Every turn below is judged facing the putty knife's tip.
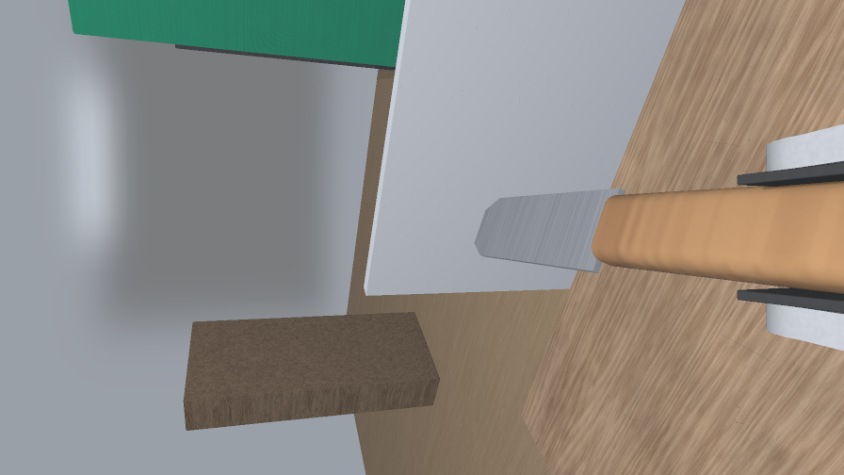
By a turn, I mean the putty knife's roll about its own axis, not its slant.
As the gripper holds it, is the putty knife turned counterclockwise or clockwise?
counterclockwise
